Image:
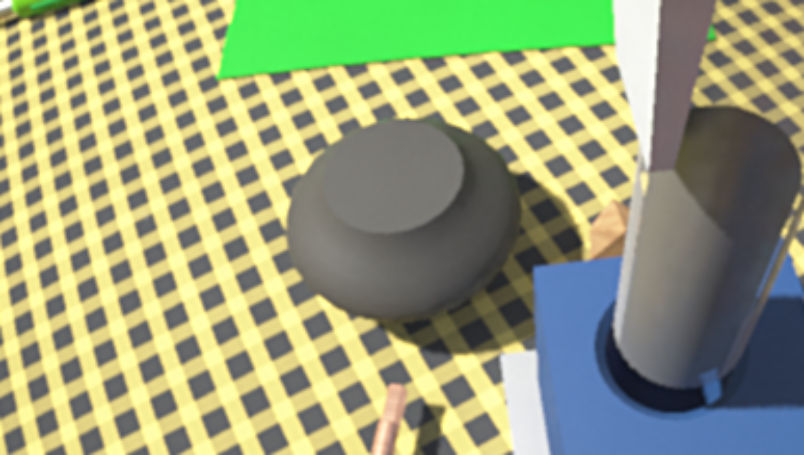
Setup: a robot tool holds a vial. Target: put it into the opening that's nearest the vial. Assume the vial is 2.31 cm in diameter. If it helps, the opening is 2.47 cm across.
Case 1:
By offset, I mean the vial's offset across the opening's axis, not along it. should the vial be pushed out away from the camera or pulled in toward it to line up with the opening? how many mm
pushed out away from the camera, 0.7 mm

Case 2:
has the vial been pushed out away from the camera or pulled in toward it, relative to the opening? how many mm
pulled in toward the camera, 0.7 mm

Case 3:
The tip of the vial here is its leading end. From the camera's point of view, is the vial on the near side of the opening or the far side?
The near side.
